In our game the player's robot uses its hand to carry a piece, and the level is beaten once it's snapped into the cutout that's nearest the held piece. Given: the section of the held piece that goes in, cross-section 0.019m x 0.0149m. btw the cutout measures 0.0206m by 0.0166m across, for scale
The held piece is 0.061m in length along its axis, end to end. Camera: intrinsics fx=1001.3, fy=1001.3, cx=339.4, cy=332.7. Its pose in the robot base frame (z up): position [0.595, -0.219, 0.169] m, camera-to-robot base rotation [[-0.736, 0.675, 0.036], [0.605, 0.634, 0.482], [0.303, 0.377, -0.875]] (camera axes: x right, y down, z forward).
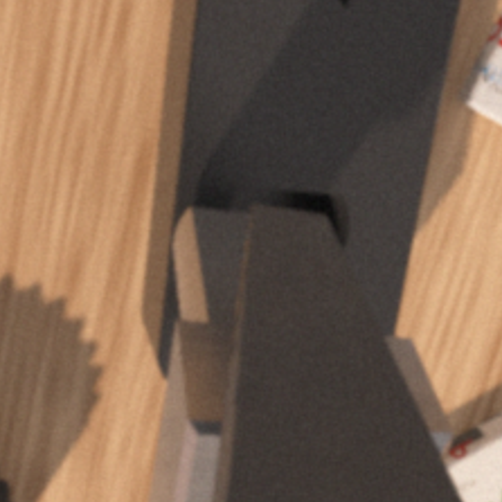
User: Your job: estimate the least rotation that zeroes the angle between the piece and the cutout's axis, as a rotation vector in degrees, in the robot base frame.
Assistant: [5, -12, 0]
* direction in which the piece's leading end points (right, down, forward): [-0.19, -0.56, 0.81]
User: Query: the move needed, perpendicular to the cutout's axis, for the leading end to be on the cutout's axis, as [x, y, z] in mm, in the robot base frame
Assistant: [-7.2, 5.8, 0.0]
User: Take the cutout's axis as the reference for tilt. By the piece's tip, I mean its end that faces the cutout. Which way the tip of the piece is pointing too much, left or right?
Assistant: It points too much to the right.
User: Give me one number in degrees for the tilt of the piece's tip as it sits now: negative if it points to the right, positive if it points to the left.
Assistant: -6°
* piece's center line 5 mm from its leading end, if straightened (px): (244, 254)
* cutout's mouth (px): (287, 229)
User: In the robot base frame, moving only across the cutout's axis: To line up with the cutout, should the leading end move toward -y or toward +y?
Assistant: +y
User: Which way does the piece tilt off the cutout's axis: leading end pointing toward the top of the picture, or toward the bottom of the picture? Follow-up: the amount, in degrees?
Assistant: up, 11°
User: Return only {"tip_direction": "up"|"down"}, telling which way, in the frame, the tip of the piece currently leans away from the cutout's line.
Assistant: {"tip_direction": "up"}
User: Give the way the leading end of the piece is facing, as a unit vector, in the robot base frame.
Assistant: [-0.21, -0.08, -0.97]
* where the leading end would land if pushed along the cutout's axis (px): (230, 235)
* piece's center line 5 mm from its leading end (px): (240, 261)
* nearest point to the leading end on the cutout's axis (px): (296, 238)
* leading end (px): (237, 244)
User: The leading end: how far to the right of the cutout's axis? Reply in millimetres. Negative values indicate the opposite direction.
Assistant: -9.3
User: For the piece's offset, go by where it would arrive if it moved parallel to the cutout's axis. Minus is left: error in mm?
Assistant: -9.3 mm
